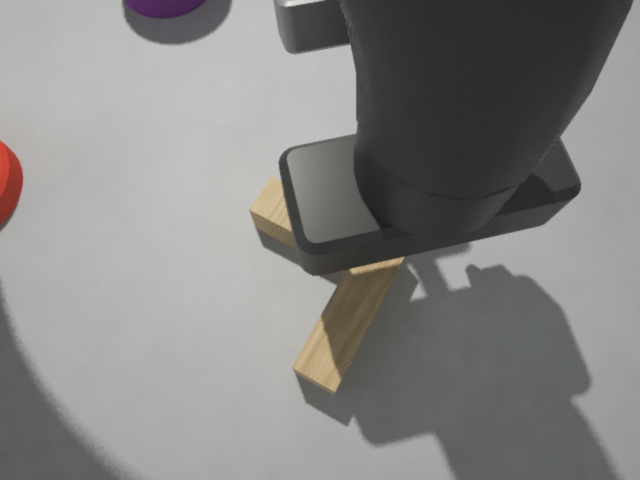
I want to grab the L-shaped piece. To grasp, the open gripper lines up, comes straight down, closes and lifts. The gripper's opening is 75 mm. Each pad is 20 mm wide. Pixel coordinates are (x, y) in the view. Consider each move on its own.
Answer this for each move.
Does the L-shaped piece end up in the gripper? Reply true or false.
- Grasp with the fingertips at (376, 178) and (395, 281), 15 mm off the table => false
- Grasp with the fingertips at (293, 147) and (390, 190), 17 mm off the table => false
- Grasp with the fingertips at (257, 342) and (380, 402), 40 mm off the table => false
